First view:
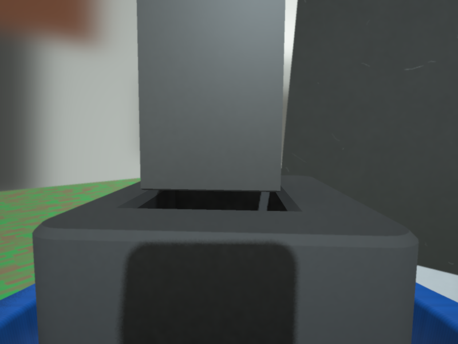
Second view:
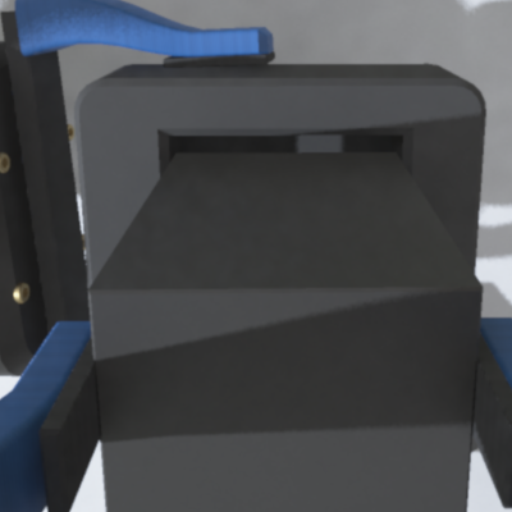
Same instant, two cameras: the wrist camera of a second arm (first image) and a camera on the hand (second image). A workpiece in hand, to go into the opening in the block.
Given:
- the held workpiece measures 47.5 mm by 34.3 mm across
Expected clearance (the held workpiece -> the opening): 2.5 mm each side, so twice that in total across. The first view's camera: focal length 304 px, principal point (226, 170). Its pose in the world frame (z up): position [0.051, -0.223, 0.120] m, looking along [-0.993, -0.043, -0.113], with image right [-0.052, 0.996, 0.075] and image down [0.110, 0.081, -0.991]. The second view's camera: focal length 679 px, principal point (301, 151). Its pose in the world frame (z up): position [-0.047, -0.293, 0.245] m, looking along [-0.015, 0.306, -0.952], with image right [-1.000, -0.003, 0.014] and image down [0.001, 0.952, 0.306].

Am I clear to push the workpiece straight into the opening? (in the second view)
Yes. It's lined up and straight, so guide it straight in.
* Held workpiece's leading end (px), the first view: (217, 178)
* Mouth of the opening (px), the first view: (217, 189)
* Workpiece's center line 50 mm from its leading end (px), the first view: (218, 16)
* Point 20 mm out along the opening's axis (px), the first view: (217, 127)
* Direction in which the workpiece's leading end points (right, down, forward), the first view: [-0.01, 0.99, 0.10]
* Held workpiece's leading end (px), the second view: (286, 226)
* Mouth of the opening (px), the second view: (286, 221)
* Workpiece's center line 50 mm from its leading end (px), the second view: (287, 341)
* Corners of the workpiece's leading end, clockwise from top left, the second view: (176, 152), (395, 151), (390, 296), (182, 298)
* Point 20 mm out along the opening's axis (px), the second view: (286, 255)
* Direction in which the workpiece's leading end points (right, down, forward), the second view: [-0.02, -0.24, 0.97]
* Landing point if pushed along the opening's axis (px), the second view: (286, 221)
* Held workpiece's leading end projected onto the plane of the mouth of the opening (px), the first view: (217, 189)
